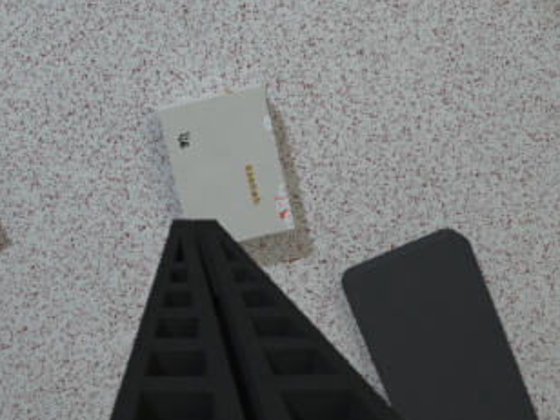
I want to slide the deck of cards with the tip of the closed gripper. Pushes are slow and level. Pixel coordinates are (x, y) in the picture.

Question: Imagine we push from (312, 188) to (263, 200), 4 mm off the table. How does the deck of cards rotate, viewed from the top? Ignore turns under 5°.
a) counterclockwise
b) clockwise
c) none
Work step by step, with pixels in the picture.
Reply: In the picture, it goes mostly left.
The center of mass is at (224, 166).
The push's line passes below the center of mass.
Pushing left, below the center of mass, turns it clockwise.
Answer: b
